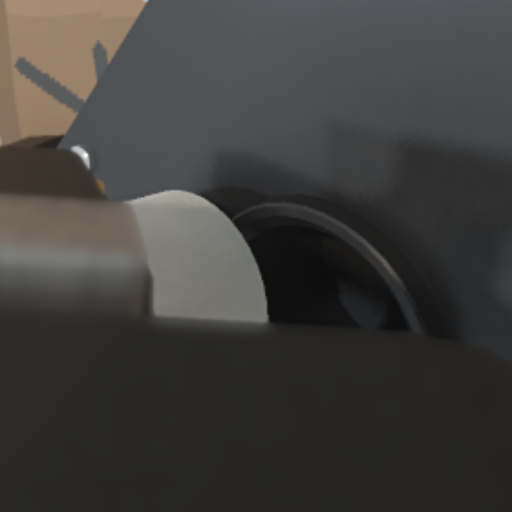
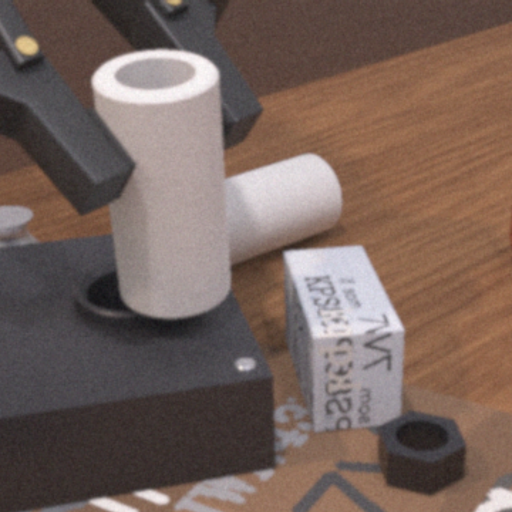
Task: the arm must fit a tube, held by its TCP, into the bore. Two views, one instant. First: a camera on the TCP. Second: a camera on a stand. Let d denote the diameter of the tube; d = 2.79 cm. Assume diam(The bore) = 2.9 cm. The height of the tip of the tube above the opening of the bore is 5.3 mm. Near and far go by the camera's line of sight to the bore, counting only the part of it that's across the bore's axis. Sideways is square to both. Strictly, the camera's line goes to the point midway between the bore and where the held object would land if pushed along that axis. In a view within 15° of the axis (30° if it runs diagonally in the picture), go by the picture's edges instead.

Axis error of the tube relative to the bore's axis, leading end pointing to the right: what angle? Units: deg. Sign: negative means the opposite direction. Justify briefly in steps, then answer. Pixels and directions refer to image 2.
Leading end at [175, 285]
50 mm back along its center line: [158, 102]
If it were straight, that would be at [160, 92]
The difference has a component of 4.0 px to the left
At about 4.4 px/mm, that's 4.0 / 4.4 = 0.9 mm
Its back end leans asin(0.9 / 50) = 1° that way, so its leading end points to the right
=> +1

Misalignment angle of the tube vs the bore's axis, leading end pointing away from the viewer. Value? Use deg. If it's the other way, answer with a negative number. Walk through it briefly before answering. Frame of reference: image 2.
Leading end at [175, 285]
50 mm back along its center line: [158, 102]
If it were straight, that would be at [160, 92]
The difference has a component of 7.8 px toward the viewer
At about 1.31 px/mm, that's 7.8 / 1.31 = 6.0 mm
Its back end leans asin(6.0 / 50) = 7° that way, so its leading end points away from the viewer
=> +7

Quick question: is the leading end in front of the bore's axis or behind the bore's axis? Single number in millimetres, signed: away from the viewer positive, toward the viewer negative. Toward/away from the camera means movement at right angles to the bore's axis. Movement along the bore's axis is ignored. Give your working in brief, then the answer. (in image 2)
Image 2: leading end at [175, 285], bore at [140, 283]
Image 1: leading end at [191, 287], bore at [308, 332]
Let g be the gap along the axis, d the offset away from image 2's camera, and s the offset to the right in image 2
s ≈ 9.1 mm
In image 2 it looks -1.4 mm out along the axis: 0.9 g + 0.44 d - 0.01 s = -1.4
In image 1 it looks -13.5 mm across the axis (down is positive): 1.0 d + 0.01 s = -13.5
Solving: g = 5.2 mm, d = -13.6 mm
=> -13.6
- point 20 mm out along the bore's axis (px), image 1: [216, 393]
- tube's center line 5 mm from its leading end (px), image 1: [166, 296]
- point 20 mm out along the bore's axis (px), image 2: [133, 213]
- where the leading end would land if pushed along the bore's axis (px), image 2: [177, 304]
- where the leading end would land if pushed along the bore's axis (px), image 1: [214, 274]

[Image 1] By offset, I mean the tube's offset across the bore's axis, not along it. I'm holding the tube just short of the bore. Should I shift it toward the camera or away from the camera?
I should shift it toward the camera.
